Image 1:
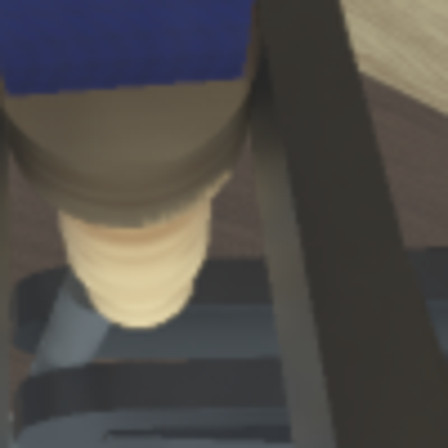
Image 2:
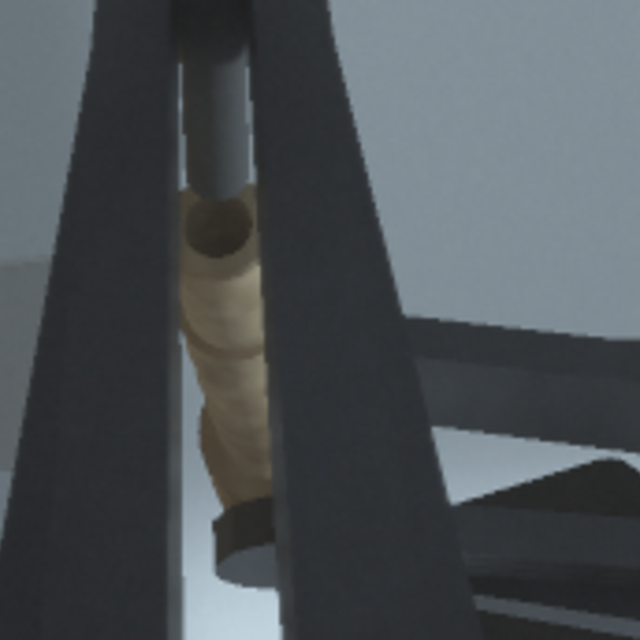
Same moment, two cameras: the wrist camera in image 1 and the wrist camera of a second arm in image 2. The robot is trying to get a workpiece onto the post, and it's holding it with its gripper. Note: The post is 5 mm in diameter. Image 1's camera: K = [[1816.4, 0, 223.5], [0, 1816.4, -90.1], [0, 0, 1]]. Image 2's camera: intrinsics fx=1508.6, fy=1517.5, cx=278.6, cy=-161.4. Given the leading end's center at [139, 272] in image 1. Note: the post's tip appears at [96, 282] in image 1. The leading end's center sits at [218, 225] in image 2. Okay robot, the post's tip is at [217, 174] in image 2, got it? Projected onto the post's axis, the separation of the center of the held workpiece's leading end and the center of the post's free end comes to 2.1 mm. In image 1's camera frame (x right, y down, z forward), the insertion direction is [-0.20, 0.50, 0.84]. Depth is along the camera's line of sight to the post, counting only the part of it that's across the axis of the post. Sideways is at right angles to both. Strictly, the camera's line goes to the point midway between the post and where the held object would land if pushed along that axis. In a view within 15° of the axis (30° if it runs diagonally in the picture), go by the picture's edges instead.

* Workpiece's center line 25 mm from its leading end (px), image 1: [133, 193]
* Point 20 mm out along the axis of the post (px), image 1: [134, 193]
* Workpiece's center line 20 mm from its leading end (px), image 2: [244, 328]
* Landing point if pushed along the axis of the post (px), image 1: [135, 280]
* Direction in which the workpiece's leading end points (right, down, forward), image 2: [-0.09, -0.65, -0.76]
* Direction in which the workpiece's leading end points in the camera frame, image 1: [-0.03, 0.40, 0.92]
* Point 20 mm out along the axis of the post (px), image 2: [222, 322]
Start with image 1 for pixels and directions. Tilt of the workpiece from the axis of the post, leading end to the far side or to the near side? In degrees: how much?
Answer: 10° to the far side
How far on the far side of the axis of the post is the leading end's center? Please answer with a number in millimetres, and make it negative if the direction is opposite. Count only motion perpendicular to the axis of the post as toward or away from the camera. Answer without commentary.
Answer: 1.6
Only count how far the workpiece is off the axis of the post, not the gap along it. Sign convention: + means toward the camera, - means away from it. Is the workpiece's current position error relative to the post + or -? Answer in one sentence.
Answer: The error is -.
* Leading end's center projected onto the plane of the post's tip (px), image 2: [217, 208]
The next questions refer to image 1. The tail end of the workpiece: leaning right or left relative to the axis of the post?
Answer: Left
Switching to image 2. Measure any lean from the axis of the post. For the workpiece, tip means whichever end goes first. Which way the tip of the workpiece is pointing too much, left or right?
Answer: It points too much to the left.
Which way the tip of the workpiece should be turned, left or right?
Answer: It should be turned to the right.
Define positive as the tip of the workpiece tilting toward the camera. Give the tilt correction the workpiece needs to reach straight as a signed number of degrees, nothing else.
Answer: -11
